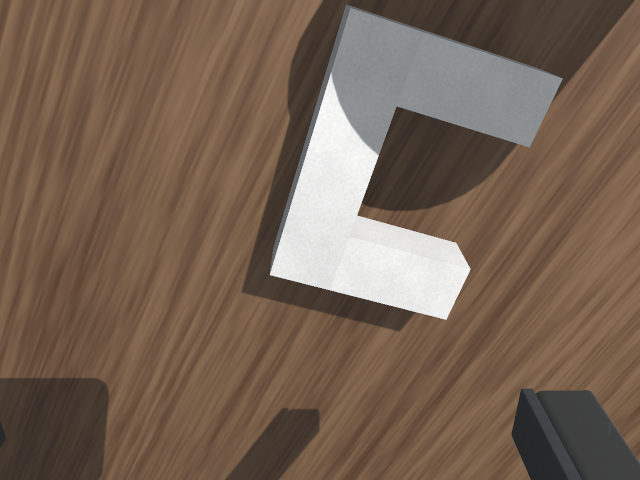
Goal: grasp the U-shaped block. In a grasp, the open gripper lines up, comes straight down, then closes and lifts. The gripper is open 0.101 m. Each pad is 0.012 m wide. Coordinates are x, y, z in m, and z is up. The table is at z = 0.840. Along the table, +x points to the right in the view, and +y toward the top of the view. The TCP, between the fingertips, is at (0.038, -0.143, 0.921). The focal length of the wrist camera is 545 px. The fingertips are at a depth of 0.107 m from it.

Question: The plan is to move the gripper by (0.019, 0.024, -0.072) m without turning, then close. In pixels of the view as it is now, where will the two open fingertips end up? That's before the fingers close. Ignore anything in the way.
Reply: (167, 174) and (507, 174)

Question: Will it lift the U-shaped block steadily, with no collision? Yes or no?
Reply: Yes
